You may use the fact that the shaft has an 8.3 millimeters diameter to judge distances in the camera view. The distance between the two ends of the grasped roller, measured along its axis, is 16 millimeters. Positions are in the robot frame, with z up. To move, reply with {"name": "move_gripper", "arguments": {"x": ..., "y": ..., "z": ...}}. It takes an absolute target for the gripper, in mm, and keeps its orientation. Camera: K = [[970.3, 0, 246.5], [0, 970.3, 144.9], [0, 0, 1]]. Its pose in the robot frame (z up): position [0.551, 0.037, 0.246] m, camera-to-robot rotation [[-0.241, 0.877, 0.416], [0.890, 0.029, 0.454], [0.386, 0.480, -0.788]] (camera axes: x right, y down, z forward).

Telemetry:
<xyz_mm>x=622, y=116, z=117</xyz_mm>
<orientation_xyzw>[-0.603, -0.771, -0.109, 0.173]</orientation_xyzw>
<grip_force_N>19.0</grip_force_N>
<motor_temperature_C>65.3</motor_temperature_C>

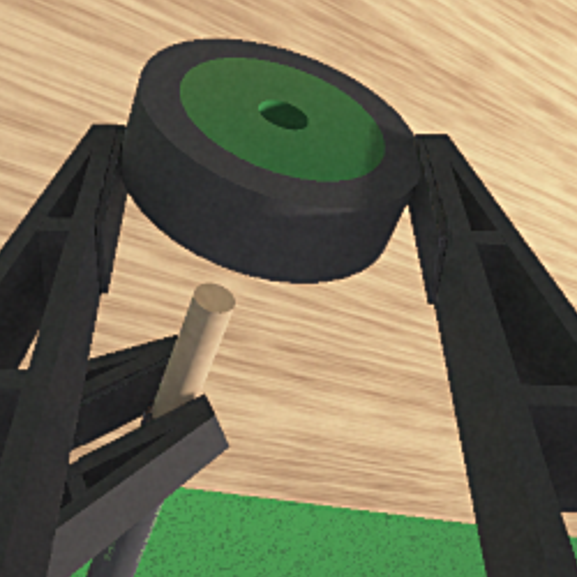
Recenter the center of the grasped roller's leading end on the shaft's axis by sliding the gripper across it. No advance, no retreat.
{"name": "move_gripper", "arguments": {"x": 622, "y": 118, "z": 113}}
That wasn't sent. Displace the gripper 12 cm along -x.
{"name": "move_gripper", "arguments": {"x": 502, "y": 116, "z": 117}}
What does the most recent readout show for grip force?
19.0 N
